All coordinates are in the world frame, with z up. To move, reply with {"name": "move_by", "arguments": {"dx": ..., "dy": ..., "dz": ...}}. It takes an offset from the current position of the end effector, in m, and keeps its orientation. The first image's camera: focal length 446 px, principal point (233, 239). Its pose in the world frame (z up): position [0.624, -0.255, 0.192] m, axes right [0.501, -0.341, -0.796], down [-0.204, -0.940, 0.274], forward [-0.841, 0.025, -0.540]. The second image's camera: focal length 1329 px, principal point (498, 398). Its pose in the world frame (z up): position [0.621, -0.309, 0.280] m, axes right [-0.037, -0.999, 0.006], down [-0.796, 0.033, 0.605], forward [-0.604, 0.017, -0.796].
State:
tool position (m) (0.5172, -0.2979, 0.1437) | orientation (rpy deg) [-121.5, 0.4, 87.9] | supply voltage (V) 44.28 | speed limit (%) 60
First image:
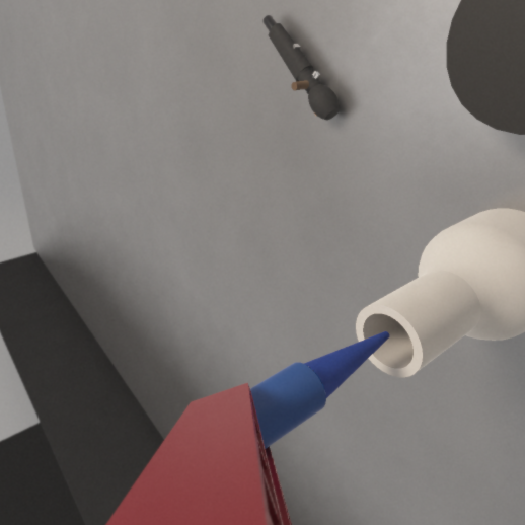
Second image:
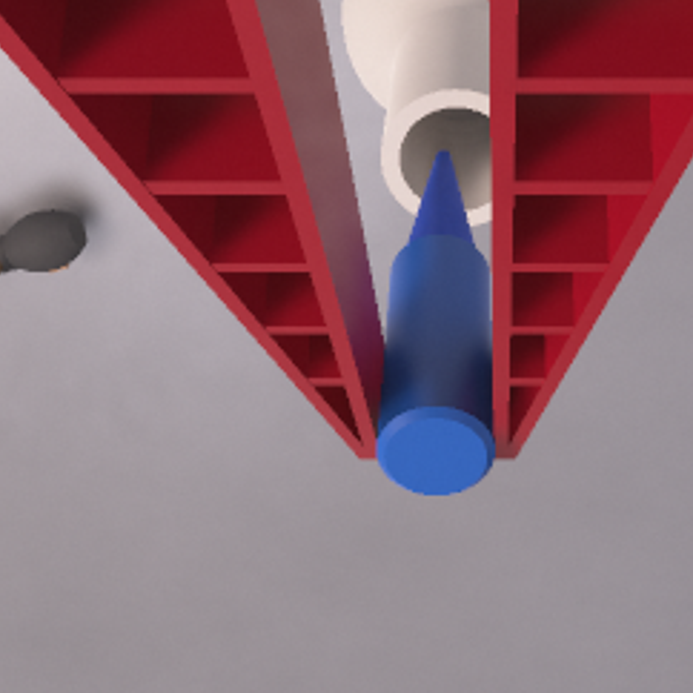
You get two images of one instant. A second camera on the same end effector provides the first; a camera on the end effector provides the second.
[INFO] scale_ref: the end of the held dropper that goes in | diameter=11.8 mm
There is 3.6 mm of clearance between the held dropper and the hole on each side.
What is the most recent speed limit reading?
60%
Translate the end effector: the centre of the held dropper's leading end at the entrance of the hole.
{"name": "move_by", "arguments": {"dx": -0.0010, "dy": -0.0022, "dz": -0.0002}}
